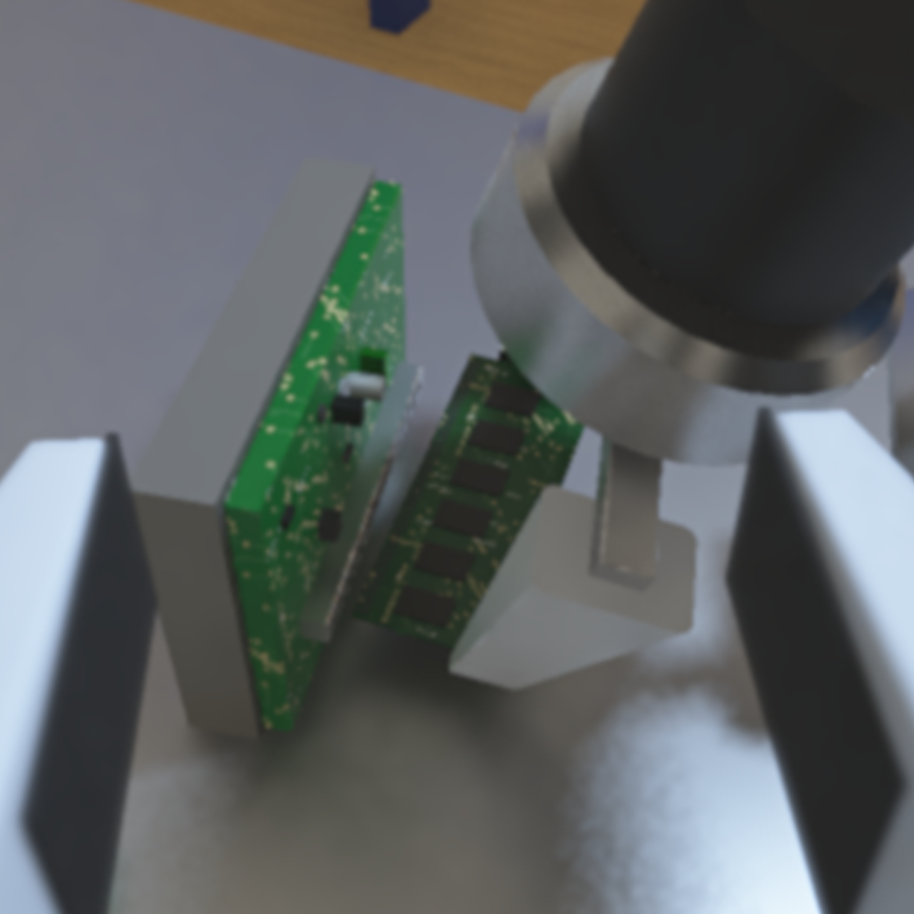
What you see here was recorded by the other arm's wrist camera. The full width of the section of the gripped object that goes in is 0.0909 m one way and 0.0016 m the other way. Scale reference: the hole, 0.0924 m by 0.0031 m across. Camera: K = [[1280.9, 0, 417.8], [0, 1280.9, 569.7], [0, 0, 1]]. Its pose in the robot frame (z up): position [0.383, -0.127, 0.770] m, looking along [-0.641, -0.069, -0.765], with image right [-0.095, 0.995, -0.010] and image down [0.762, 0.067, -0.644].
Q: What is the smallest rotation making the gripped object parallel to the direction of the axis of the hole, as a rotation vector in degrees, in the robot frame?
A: [0, 0, 7]

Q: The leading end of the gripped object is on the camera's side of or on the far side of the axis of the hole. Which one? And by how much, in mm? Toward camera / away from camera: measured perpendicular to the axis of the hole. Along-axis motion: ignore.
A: Can't tell exactly from this view: probably between 4.0 mm to the far side and 20.0 mm to the far side. A closer look or another angle would help.

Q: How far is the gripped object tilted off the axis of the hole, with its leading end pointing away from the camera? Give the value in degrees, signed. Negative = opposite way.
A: +5

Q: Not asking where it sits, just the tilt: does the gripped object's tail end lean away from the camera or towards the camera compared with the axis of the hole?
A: Towards

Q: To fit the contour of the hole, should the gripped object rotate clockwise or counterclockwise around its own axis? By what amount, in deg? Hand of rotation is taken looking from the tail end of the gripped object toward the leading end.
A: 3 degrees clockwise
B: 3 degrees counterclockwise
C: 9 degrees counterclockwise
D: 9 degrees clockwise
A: D

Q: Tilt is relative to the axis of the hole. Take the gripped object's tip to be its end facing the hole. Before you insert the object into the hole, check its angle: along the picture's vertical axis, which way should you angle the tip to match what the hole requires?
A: Down

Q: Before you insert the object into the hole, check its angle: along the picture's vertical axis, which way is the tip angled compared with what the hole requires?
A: Up

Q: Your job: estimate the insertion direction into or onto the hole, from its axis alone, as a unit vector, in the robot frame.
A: [-0.15, -0.99, 0.00]

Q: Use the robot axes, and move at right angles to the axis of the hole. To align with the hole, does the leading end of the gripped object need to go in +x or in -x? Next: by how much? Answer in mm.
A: 10.0 mm +x
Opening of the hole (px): (379, 492)
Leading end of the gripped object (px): (414, 477)
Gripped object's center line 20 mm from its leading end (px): (484, 496)
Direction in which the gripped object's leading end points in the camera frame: [-0.93, -0.27, 0.24]
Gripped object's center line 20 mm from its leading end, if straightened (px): (487, 489)
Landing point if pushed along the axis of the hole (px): (389, 473)
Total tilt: 7 degrees
